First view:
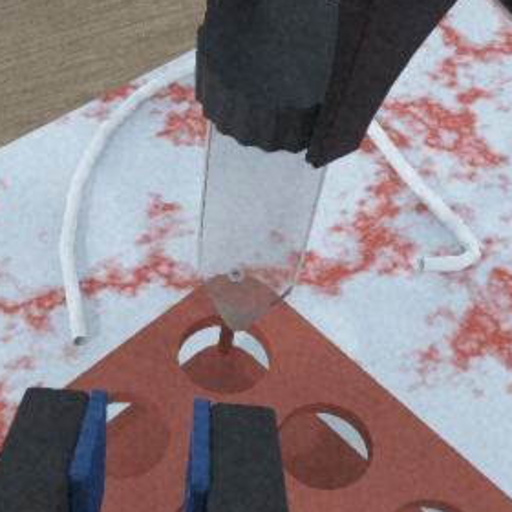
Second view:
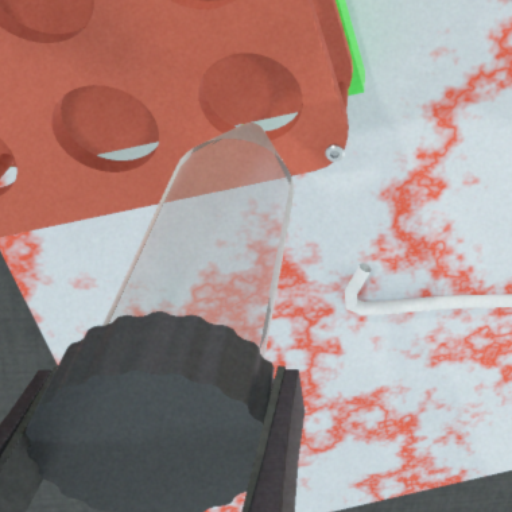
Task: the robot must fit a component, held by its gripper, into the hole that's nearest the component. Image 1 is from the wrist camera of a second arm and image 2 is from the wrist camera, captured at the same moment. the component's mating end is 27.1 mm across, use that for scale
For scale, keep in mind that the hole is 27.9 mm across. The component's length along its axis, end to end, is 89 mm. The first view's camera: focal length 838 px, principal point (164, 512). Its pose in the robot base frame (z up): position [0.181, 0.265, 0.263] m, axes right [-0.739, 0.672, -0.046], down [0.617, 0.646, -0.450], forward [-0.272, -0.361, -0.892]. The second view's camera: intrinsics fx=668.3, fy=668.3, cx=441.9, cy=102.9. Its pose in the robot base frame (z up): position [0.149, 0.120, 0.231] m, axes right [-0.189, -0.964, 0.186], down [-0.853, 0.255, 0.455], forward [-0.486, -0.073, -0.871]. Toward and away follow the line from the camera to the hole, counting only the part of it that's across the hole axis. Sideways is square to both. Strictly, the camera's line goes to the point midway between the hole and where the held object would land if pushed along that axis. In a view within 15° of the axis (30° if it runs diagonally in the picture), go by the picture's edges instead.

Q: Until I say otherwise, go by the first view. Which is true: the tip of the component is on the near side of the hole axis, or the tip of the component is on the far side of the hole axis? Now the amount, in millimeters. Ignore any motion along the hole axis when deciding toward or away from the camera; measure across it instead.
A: 3.8 mm to the far side
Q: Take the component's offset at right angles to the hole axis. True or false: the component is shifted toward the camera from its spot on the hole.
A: False
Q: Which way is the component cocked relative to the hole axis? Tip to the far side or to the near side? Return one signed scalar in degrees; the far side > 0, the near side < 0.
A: 0
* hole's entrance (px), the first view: (224, 353)
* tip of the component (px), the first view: (237, 321)
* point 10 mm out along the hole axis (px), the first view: (227, 334)
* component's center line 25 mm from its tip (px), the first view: (247, 264)
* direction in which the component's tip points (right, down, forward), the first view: [-0.02, 0.38, 0.92]
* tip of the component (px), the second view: (251, 133)
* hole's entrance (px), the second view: (251, 99)
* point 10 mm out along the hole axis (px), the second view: (244, 117)
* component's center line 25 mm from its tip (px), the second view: (233, 190)
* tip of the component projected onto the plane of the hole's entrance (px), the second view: (258, 112)
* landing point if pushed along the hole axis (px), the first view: (233, 344)
